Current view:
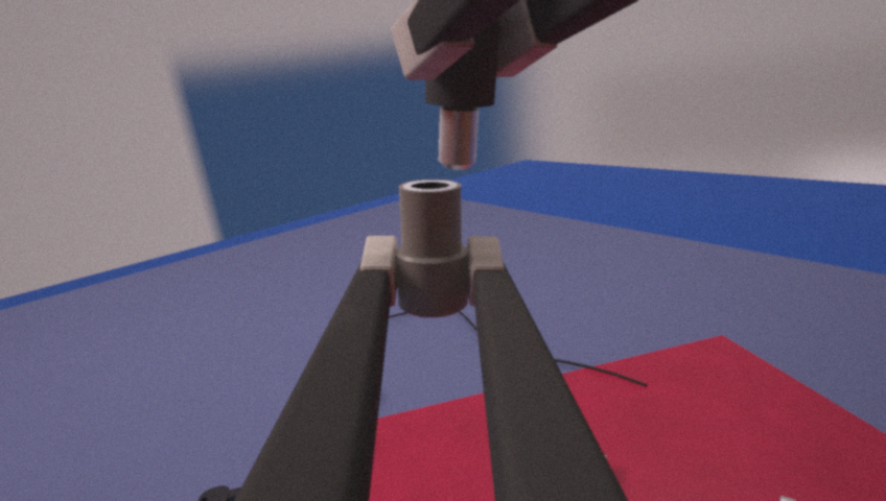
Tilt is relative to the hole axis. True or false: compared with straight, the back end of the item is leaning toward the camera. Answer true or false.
true
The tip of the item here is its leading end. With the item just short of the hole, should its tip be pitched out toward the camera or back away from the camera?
Out toward the camera
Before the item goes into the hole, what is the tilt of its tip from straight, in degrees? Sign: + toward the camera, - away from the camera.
-5°
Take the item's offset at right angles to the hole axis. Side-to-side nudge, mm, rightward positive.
-6.1 mm
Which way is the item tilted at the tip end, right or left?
Left
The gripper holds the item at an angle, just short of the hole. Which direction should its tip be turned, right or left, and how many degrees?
Right, 3 degrees
